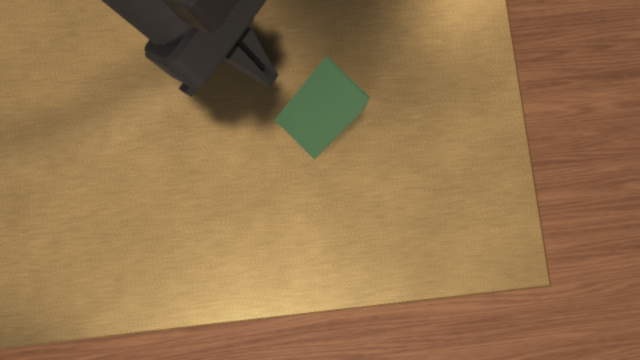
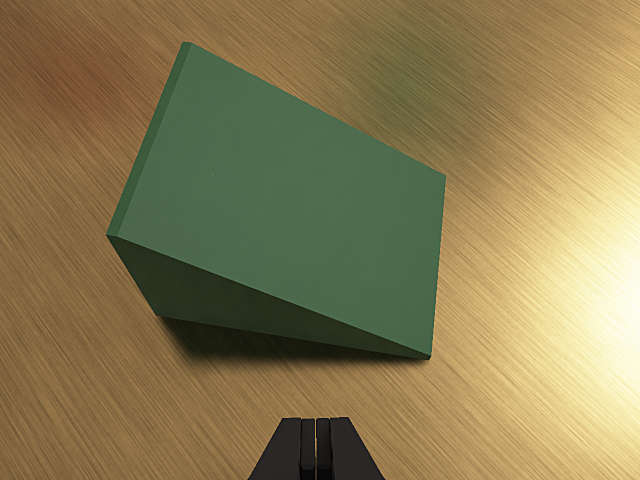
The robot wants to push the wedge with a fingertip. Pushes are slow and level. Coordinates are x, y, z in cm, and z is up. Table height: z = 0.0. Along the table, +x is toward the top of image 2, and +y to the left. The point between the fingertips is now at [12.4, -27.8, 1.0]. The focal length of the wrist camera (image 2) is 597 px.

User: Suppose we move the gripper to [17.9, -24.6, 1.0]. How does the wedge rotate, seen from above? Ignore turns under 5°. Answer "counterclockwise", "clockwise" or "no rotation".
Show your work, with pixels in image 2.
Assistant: The push goes from [315, 461] to [171, 202].
In image 2, it goes mostly up.
The center of mass is at [269, 211]. Projected to the push's height, it's at [270, 217].
The push's line passes left of the center of mass.
Pushing up, left of the center of mass, turns it clockwise.
Answer: clockwise

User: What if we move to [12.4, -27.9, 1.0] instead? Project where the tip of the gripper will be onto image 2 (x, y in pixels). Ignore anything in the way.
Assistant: [321, 461]

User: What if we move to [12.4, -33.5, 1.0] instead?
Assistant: [633, 461]

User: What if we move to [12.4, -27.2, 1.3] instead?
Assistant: [276, 458]

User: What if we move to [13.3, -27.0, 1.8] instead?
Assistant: [268, 394]
